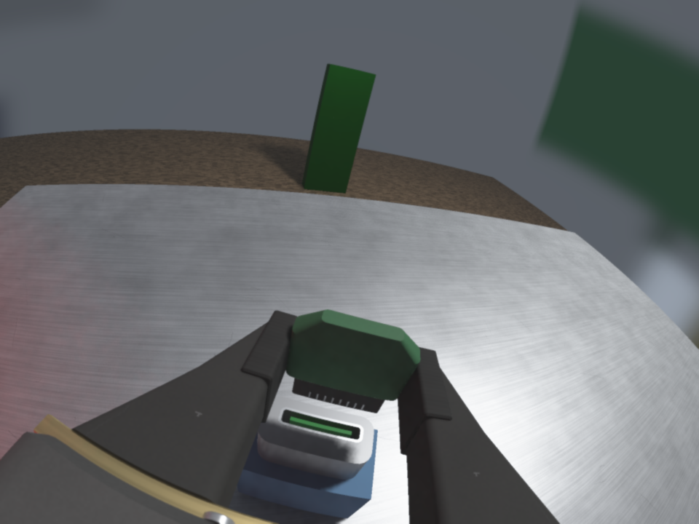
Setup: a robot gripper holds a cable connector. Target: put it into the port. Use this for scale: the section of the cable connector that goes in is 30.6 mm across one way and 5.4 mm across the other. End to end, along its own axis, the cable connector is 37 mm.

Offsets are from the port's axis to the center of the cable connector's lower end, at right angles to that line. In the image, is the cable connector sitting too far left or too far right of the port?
Right
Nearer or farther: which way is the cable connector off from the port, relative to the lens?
Farther
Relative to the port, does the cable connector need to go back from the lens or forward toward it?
Forward toward the lens, 1.8 mm.
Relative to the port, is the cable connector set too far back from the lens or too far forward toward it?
Too far back from the lens, 1.8 mm.
